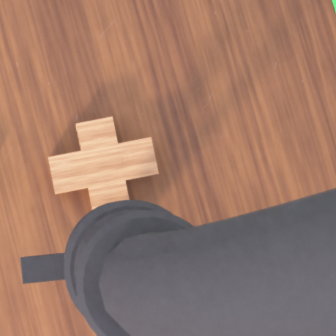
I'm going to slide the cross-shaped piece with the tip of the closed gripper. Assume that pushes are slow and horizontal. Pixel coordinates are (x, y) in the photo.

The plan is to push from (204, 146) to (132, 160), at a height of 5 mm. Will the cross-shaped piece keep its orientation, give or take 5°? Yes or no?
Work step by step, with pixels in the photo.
In the photo, it goes mostly left.
The center of mass is at (102, 166).
The push's line passes through the center of mass.
Pushing left, through the center of mass, slides it with almost no turn.
Answer: Yes
